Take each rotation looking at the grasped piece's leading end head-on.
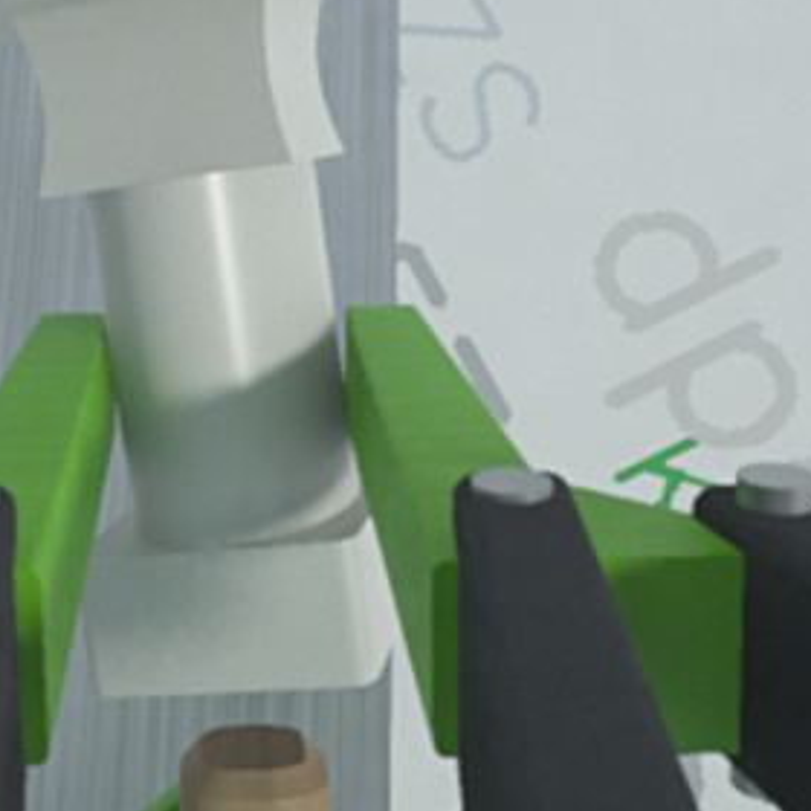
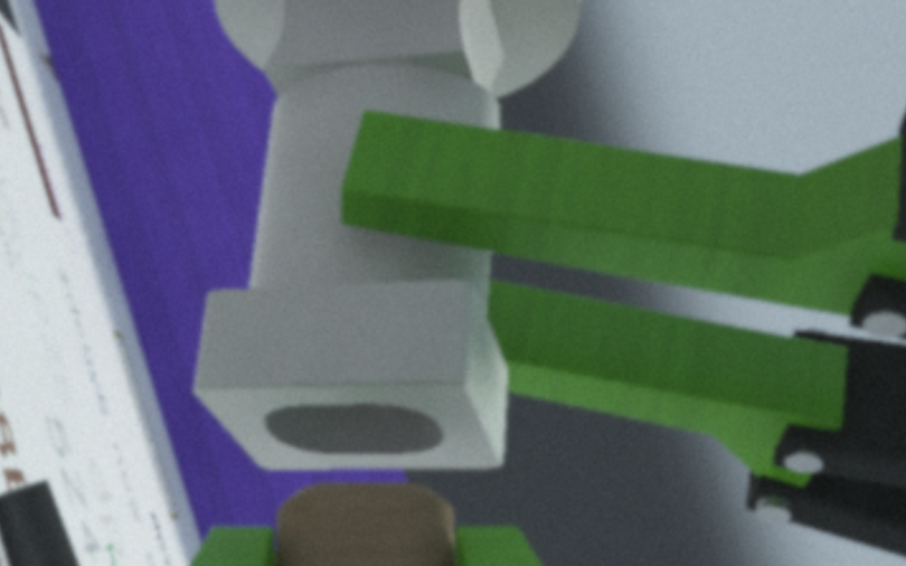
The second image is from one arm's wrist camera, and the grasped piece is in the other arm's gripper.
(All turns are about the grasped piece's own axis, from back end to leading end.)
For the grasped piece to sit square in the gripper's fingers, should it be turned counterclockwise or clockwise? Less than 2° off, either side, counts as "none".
Clockwise
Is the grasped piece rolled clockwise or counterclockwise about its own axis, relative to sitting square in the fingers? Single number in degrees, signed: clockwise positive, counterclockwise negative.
-14
